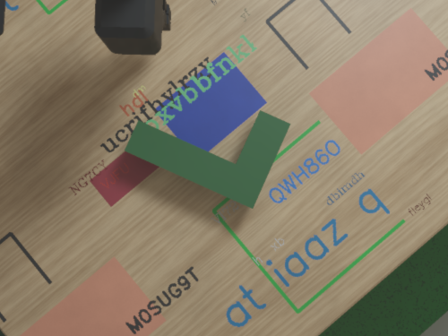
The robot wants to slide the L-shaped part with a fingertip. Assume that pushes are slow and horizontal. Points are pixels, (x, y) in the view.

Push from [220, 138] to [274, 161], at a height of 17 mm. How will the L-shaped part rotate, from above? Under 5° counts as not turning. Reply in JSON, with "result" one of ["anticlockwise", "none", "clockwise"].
{"result": "clockwise"}
